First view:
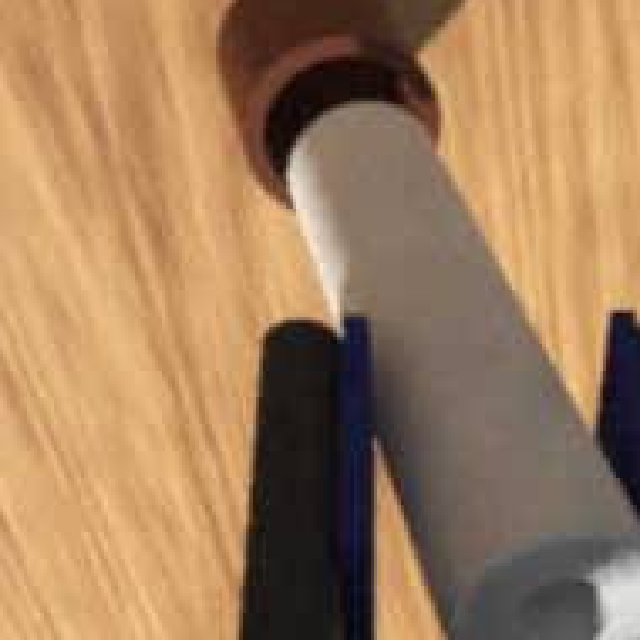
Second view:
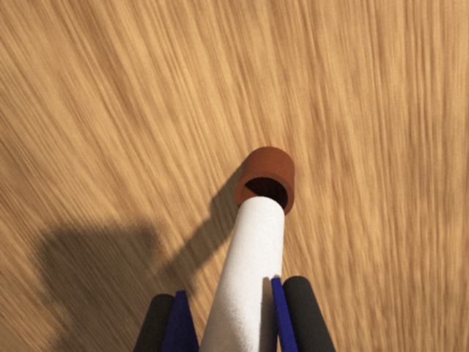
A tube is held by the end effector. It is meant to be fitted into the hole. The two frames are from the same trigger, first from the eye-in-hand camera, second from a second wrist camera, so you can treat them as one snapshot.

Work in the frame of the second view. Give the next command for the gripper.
It's lined up and straight, so push it straight in.
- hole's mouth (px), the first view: (343, 131)
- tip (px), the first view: (363, 171)
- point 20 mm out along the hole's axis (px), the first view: (380, 213)
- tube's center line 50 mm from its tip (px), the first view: (485, 449)
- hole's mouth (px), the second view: (263, 197)
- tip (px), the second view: (261, 216)
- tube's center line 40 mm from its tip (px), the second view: (244, 311)
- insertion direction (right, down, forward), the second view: [0.18, -0.47, 0.86]
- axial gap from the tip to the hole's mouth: 11.4 mm
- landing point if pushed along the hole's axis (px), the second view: (264, 199)
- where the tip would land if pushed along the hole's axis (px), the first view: (343, 127)
